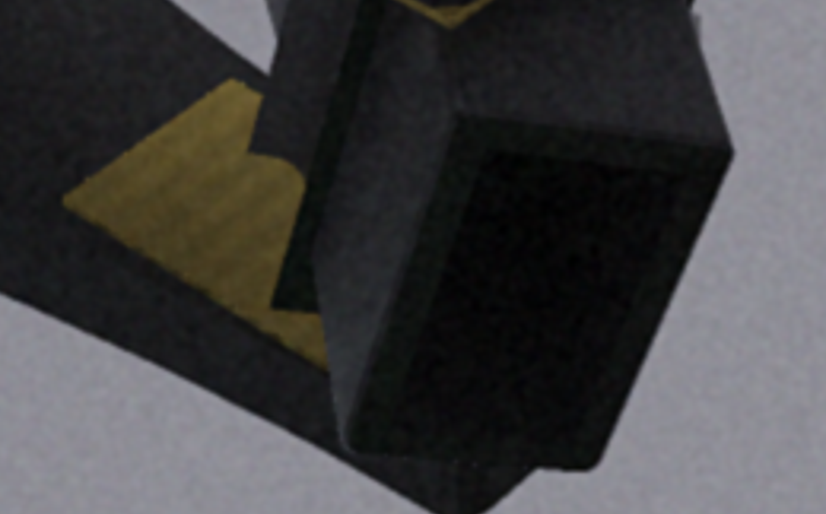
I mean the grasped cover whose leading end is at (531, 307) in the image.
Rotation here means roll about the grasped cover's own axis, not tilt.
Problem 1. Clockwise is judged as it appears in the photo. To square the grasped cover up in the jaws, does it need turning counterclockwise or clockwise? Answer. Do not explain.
Counterclockwise

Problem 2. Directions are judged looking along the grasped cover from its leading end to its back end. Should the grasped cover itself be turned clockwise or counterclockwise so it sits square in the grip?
Counterclockwise
